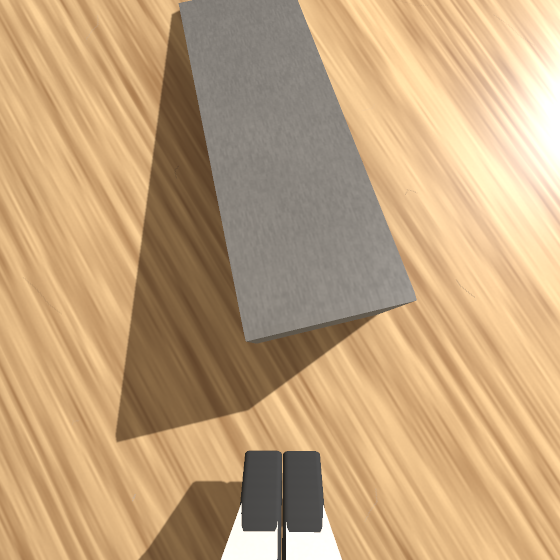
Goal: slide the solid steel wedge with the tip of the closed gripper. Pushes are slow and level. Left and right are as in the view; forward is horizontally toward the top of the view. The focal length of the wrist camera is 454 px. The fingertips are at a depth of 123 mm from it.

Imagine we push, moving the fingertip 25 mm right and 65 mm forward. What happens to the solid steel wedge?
It slides, and turns counterclockwise by about 15° (seen from above).
